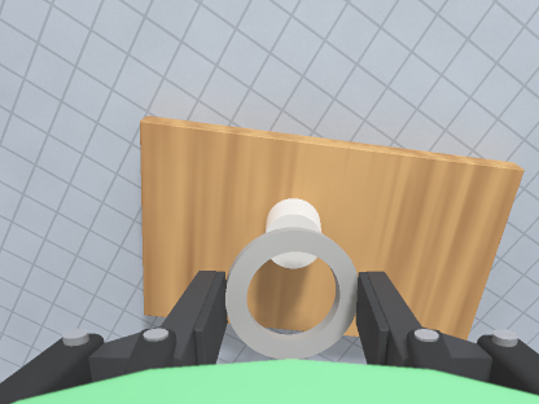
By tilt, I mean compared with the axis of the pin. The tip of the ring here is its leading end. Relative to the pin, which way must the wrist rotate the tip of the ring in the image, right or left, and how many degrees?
Right, 9 degrees

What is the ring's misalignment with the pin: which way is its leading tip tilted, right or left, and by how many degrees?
Left, 9 degrees

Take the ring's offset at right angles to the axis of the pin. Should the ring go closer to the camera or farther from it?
Closer

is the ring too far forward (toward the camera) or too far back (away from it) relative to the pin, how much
too far back, 10 mm

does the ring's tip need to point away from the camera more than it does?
no

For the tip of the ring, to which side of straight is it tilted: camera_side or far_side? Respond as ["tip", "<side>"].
["tip", "far_side"]
